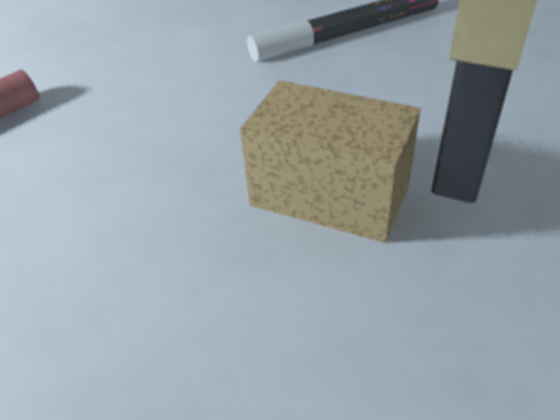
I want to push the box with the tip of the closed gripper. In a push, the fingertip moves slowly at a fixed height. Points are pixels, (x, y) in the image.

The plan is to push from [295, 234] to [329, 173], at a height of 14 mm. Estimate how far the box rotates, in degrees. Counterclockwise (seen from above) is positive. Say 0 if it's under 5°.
0
